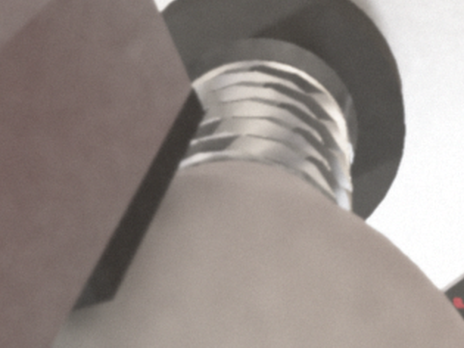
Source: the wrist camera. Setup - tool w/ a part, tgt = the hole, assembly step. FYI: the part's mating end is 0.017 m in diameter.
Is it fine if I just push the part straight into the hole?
Yes. It's lined up and straight, so push it straight in.
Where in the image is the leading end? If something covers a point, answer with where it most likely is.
(258, 141)
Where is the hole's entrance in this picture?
(258, 130)
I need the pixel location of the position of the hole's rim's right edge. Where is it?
(355, 146)
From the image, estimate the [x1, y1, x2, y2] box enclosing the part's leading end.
[171, 61, 344, 218]
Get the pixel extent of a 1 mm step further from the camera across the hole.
10.1
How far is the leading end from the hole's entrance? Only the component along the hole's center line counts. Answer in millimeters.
1.8 mm
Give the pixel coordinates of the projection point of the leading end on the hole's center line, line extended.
(257, 141)
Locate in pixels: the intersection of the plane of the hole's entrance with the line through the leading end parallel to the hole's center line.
(259, 130)
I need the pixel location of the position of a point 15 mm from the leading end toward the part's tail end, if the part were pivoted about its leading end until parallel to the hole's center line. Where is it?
(239, 250)
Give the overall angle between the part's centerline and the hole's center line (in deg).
0
